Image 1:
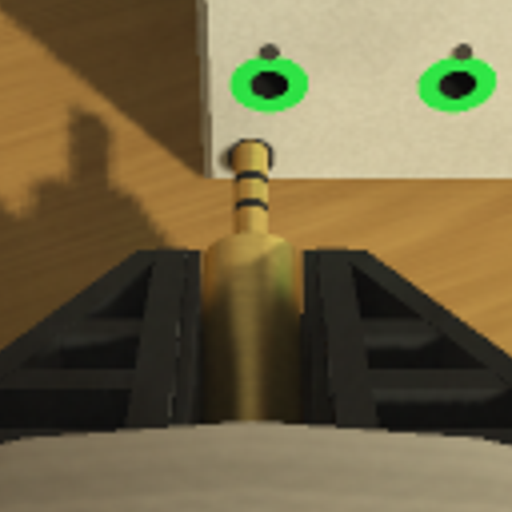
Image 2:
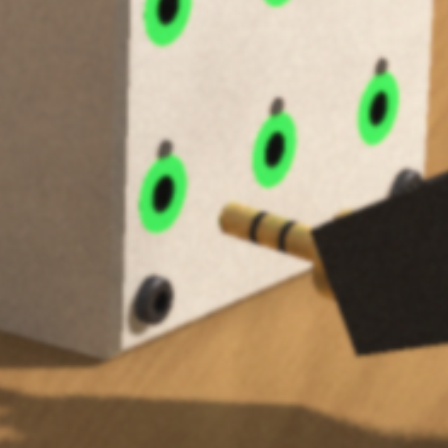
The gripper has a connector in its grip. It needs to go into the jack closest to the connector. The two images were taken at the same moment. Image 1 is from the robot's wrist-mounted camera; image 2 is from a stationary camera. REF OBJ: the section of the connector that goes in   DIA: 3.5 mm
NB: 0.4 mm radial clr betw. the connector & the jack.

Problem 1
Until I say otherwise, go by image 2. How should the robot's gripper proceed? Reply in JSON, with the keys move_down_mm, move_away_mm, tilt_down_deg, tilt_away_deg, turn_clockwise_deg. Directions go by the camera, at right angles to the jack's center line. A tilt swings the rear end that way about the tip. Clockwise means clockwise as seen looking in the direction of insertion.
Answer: {"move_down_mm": -0.6, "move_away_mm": 1.9, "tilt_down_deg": -3, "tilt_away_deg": -2, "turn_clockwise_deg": 0}
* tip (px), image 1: (250, 148)
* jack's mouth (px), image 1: (269, 84)
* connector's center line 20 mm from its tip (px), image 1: (251, 311)
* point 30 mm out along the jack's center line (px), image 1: (271, 311)
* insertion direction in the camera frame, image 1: [0.00, -0.83, 0.55]
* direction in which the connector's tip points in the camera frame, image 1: [-0.01, -0.86, 0.50]
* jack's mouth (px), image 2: (162, 194)
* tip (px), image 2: (224, 216)
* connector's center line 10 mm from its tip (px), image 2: (305, 242)
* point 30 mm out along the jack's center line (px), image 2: (404, 256)
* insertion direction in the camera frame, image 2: [-0.84, -0.23, 0.48]
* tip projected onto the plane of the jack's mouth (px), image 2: (151, 197)
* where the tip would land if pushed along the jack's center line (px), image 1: (250, 83)
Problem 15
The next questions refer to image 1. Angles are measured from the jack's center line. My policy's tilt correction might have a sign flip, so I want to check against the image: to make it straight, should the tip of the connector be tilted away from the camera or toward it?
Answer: The tip should be tilted away from the camera.
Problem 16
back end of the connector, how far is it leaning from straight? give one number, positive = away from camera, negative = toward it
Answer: +3°
